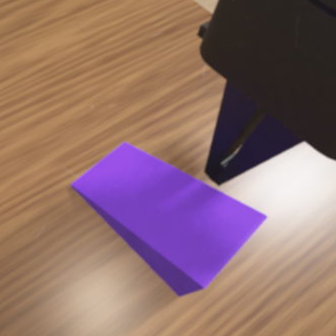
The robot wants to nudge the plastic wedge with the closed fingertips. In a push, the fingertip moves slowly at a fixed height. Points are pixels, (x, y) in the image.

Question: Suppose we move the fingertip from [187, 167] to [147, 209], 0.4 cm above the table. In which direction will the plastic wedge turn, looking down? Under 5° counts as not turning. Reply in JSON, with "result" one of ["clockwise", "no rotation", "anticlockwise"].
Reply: {"result": "anticlockwise"}
